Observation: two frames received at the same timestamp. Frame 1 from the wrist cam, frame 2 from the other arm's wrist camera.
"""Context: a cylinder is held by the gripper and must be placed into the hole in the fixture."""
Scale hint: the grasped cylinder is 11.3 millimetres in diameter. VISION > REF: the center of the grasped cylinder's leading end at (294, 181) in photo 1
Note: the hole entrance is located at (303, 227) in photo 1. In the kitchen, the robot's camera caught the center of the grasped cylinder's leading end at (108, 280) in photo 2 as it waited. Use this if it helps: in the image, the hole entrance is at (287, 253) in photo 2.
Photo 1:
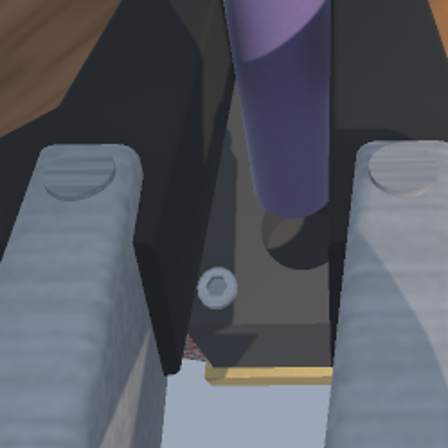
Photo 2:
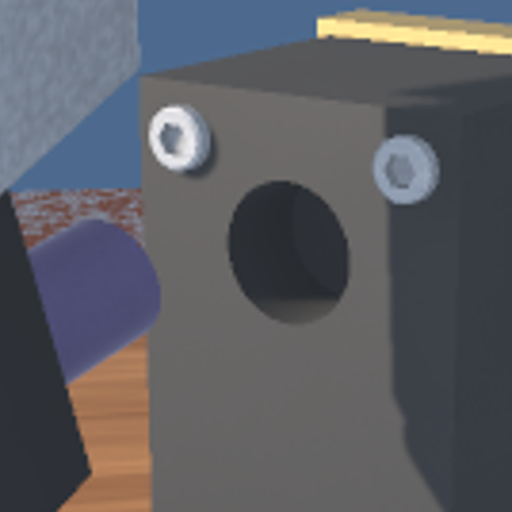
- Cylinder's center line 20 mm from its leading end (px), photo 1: (286, 90)
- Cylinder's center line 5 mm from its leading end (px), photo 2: (72, 301)
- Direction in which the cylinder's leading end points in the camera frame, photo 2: [0.48, -0.45, 0.76]
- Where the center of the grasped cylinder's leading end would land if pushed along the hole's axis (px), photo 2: (286, 218)
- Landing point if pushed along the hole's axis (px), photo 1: (304, 247)

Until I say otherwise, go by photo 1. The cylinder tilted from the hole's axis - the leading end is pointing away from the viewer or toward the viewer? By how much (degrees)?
9.3° toward

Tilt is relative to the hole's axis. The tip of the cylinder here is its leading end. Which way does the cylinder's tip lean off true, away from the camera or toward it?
Toward

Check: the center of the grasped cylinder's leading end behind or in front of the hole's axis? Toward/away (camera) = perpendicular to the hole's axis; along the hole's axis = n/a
In front

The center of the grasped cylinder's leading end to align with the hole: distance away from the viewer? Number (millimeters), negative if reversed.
3.5

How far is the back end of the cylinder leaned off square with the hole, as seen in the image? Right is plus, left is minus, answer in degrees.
1.7°

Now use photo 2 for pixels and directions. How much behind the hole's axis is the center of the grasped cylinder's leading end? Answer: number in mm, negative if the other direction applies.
-1.3

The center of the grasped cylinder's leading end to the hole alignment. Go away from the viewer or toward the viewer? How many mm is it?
1.3 mm away
